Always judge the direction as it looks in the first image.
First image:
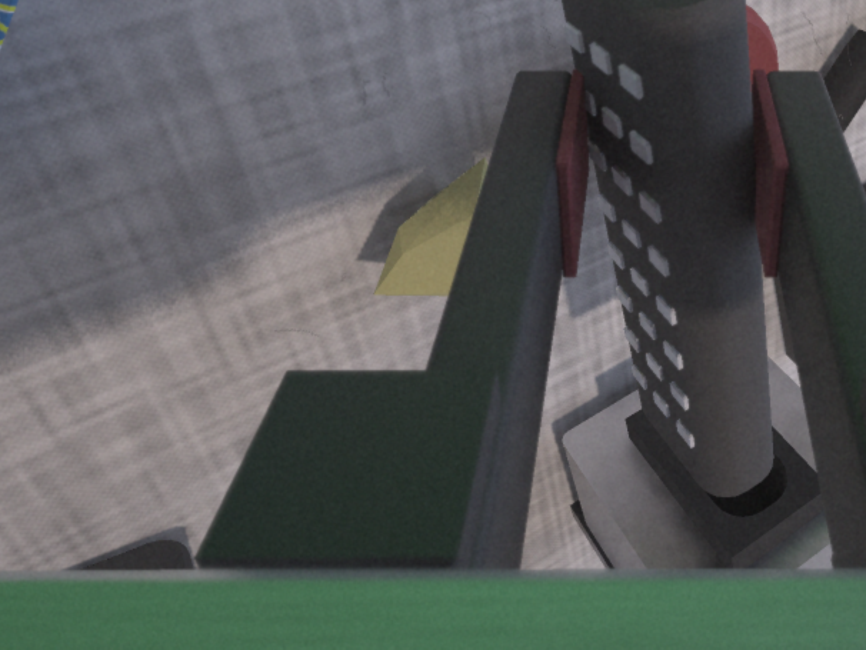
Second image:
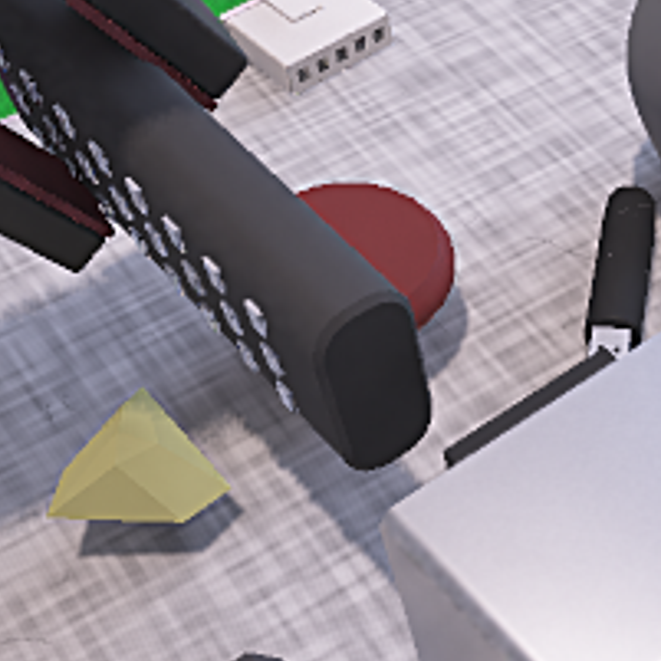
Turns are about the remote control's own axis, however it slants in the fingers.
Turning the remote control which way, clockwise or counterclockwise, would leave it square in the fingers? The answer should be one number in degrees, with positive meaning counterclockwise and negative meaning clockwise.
-32

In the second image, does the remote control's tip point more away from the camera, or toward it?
Toward

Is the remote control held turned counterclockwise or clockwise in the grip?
Counterclockwise
